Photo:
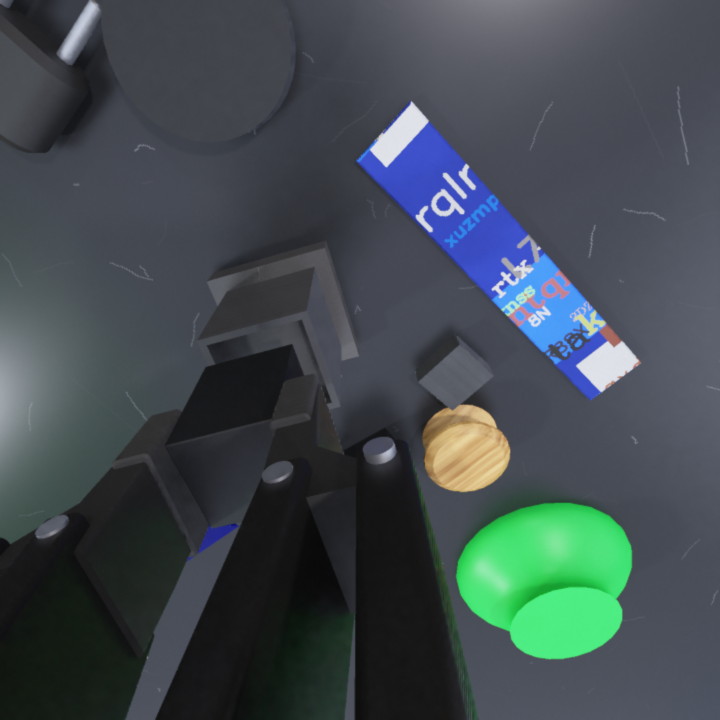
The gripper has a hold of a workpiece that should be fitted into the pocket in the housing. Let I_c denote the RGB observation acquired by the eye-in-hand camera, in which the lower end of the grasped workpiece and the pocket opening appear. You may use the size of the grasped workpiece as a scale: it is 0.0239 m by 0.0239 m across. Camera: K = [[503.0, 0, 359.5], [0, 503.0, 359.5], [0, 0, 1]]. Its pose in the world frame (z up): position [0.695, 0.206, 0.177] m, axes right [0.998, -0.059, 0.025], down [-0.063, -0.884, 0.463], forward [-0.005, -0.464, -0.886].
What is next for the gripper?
It's lined up and straight, so push it straight in.
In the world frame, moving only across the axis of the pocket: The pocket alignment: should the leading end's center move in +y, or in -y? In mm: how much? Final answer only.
-y, 0.1 mm
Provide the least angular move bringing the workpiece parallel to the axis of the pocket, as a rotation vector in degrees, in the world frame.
[0, 0, 0]
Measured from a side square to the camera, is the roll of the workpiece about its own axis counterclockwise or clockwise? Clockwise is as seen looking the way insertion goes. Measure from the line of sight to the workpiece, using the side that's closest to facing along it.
counterclockwise
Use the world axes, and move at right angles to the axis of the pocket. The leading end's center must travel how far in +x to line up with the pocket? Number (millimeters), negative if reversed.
0.4
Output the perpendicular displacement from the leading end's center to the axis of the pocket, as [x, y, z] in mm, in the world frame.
[0.4, -0.1, 0.0]
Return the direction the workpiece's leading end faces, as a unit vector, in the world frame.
[0.00, 0.00, -1.00]
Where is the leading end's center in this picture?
(264, 392)
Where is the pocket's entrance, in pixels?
(271, 375)
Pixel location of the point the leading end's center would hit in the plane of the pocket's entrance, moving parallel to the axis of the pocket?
(269, 374)
